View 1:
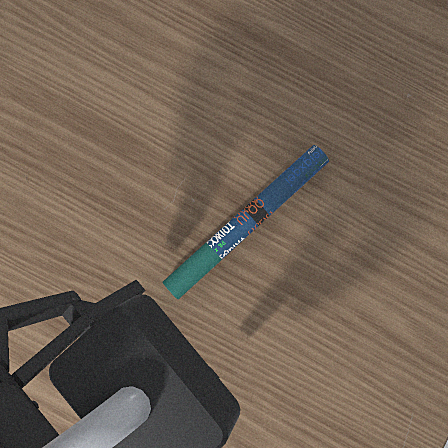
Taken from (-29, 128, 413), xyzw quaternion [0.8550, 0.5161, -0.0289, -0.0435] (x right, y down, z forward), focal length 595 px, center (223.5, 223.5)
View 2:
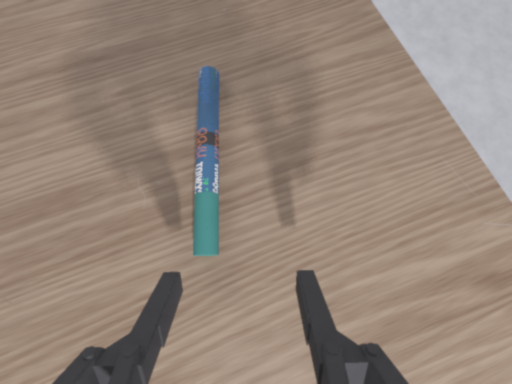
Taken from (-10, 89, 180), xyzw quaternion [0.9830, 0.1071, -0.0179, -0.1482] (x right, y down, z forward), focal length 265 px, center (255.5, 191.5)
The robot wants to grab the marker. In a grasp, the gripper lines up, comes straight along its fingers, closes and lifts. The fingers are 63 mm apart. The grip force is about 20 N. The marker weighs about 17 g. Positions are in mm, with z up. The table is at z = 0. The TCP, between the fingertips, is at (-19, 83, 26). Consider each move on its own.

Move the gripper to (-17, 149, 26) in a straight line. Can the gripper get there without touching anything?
Yes.

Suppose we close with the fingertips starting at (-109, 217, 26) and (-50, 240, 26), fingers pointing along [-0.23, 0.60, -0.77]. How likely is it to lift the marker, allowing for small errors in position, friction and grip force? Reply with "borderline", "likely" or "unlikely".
unlikely

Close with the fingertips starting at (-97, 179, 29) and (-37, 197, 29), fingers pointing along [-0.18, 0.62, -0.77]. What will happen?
The fingers miss it, and close on air.

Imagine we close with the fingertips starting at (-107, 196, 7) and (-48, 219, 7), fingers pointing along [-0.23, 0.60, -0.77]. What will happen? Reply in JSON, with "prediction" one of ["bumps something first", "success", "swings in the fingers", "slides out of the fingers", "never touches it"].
{"prediction": "success"}

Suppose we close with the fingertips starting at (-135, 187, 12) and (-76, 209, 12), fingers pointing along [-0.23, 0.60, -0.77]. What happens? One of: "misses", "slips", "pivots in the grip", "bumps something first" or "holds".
bumps something first
